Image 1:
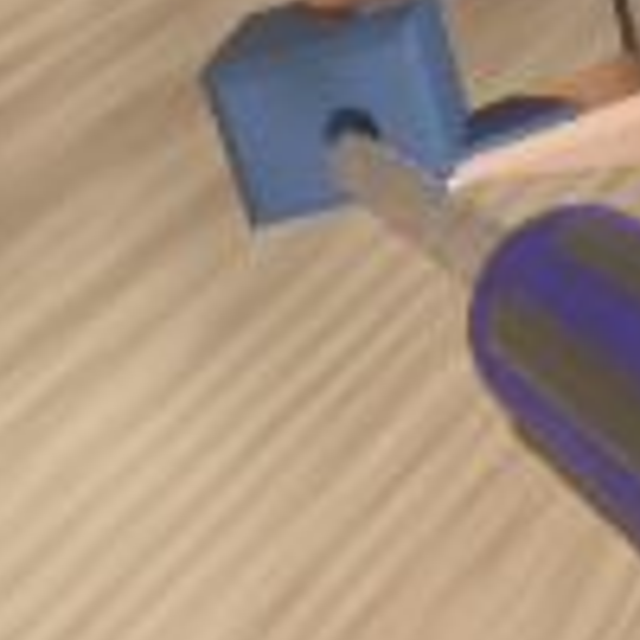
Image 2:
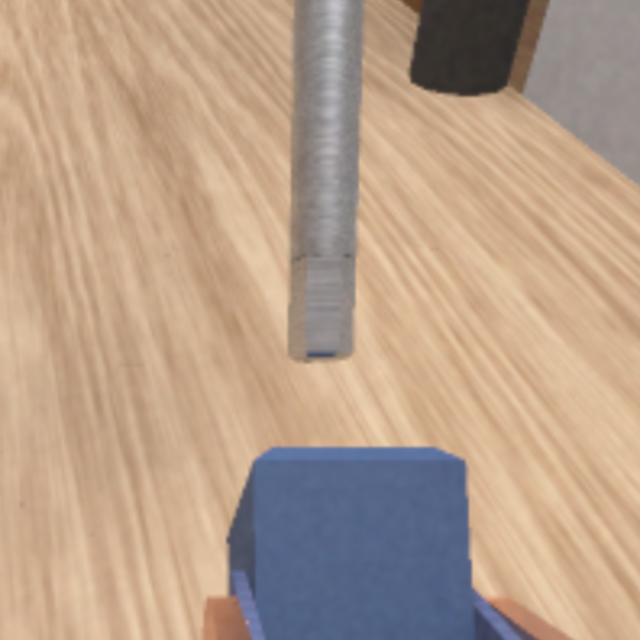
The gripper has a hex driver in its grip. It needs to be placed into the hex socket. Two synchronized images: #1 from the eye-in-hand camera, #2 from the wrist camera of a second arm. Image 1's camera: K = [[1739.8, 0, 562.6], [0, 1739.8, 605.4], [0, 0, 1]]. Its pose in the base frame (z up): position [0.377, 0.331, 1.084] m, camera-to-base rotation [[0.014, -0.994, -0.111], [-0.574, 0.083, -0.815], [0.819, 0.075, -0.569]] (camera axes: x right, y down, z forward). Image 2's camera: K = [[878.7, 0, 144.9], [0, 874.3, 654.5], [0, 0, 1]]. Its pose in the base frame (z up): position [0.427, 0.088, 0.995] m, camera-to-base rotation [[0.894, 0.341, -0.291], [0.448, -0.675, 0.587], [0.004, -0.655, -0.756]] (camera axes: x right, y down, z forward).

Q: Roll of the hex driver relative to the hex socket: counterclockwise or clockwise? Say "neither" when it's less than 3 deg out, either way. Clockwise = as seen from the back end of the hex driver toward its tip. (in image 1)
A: clockwise
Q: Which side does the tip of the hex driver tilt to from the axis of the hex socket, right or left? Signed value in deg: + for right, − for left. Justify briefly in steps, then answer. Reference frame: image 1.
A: Tip at (352, 160)
50 mm back along its center line: (482, 251)
If it were straight, that would be at (302, 297)
The difference has a component of 179.3 px right
At about 10.82 px/mm, that's 179.3 / 10.82 = 16.6 mm
Its back end leans asin(16.6 / 50) = 19° that way, so its tip points left
Answer: -19
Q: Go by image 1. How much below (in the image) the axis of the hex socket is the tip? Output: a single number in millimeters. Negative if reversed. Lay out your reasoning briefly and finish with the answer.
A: Tip at (352, 160), hex socket at (350, 137)
Gap along the axis ≈ 12.8 mm
Pushed straight in, it lands at (362, 134)
Its miss has a component of 3.2 px up in the image
Scale that way ≈ 8.14 px/mm
Offset = 3.2 / 8.14 = 0.4 mm
Answer: -0.4
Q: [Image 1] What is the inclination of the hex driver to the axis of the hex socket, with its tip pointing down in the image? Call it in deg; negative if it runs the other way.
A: 4
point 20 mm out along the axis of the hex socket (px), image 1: (333, 179)
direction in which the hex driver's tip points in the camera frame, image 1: [-0.34, -0.39, 0.85]
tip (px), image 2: (320, 359)
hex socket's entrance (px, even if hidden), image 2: (320, 477)
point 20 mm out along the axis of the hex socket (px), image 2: (315, 305)
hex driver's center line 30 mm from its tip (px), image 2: (327, 51)
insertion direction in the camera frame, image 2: [0.00, 0.99, -0.13]
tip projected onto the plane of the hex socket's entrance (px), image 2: (323, 472)
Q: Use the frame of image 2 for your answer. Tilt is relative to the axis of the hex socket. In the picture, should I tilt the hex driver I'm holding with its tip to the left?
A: No
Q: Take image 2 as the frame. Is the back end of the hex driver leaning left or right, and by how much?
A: Right, 3°
